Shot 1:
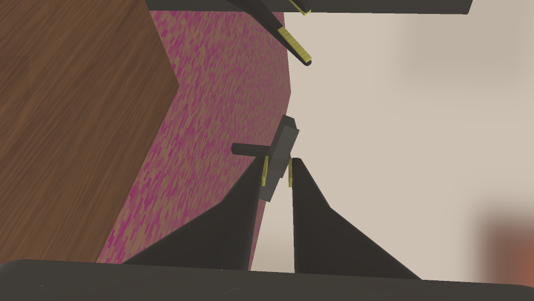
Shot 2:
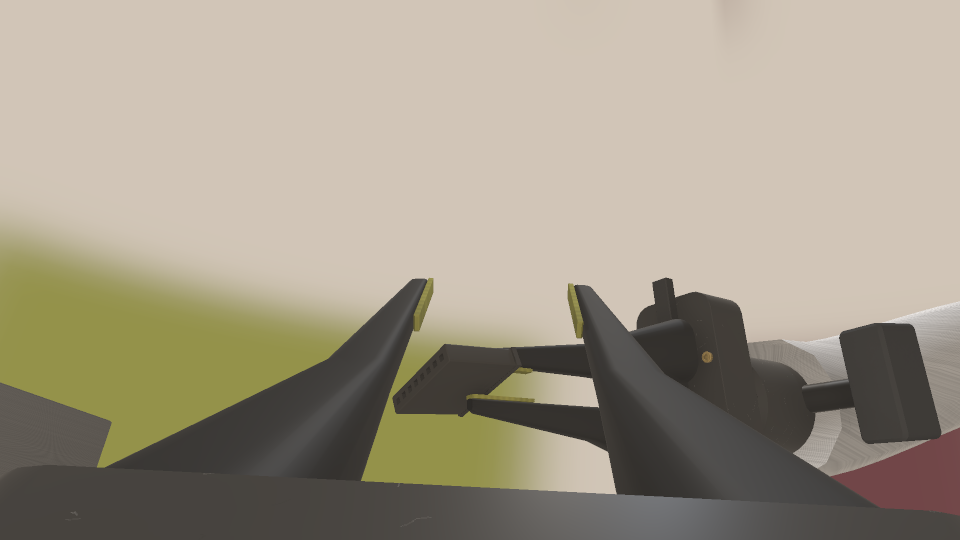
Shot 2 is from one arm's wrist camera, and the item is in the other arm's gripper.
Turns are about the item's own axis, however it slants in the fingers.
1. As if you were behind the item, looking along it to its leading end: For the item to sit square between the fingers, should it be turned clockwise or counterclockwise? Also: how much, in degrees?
Counterclockwise, 19 deg
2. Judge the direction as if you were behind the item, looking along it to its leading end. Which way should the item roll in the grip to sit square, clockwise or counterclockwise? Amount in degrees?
Counterclockwise, 19 deg
